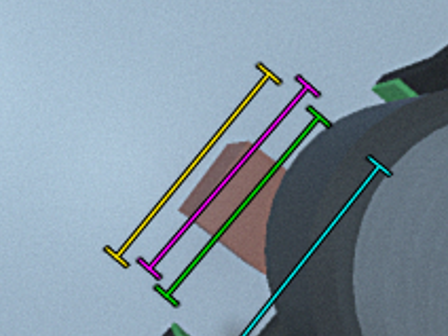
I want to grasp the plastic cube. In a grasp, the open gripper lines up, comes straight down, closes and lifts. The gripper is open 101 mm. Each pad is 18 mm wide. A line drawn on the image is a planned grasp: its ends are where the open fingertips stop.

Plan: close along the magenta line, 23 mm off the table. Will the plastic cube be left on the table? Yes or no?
No
